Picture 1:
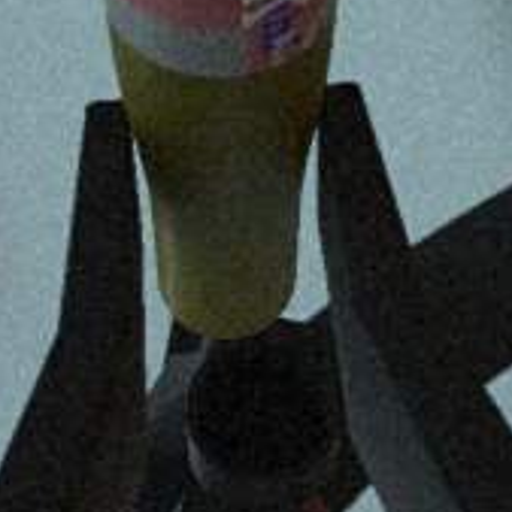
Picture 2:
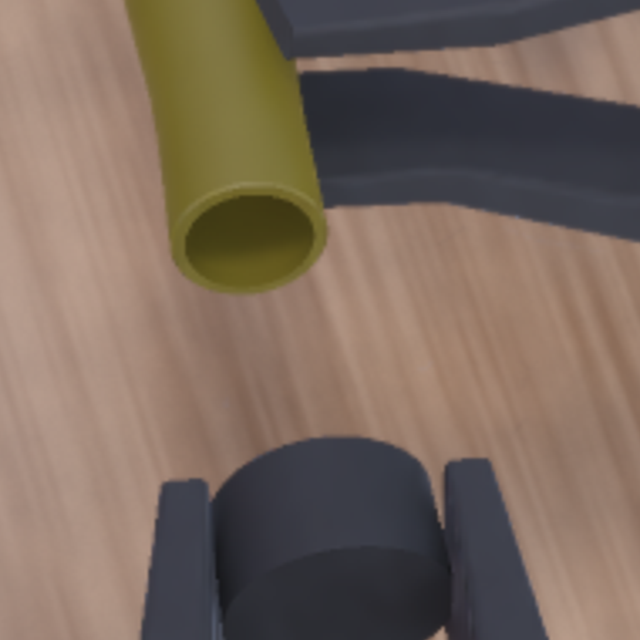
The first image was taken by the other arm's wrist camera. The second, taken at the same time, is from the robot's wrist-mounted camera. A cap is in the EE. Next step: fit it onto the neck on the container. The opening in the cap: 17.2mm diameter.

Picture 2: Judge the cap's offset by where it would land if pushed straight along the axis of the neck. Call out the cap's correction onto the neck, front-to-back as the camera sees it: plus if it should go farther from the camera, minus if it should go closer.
-4.9 mm
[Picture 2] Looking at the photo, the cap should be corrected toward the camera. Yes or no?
Yes
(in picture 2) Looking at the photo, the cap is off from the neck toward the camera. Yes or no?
No
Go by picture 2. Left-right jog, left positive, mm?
2.3 mm
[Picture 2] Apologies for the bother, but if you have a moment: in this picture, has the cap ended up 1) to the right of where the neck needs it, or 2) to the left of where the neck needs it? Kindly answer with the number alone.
1
